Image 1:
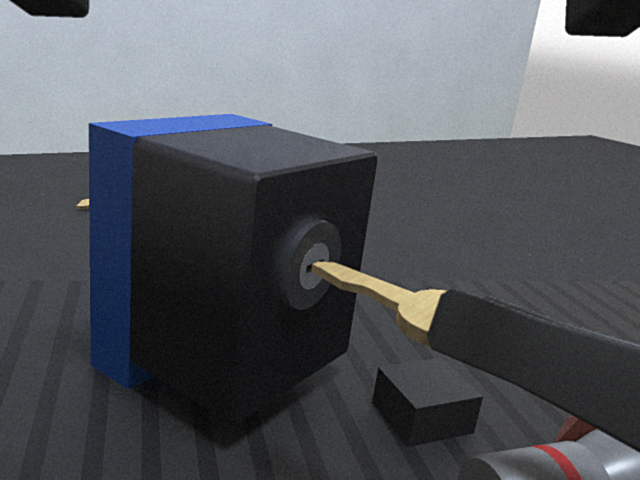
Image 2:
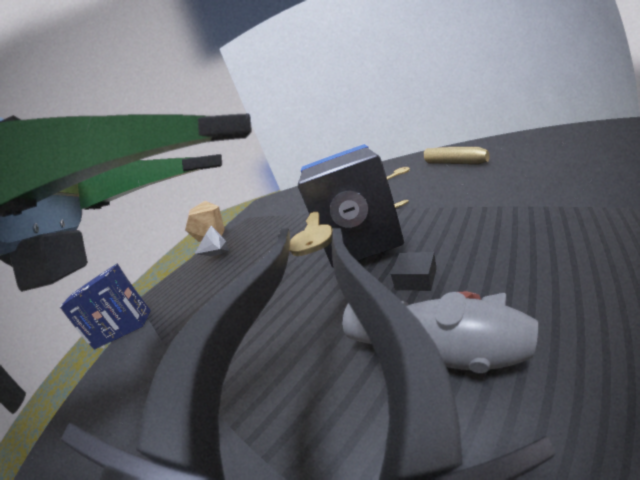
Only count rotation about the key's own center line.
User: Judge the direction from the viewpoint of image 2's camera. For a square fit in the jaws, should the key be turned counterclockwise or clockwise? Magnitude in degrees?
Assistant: Clockwise, 20.9 deg
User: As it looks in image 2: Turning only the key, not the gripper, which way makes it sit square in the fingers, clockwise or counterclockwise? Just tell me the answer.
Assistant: Clockwise
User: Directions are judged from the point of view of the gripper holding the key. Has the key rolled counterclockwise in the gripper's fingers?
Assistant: Yes
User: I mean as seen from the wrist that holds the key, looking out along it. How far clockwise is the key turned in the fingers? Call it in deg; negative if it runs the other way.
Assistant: -20.9
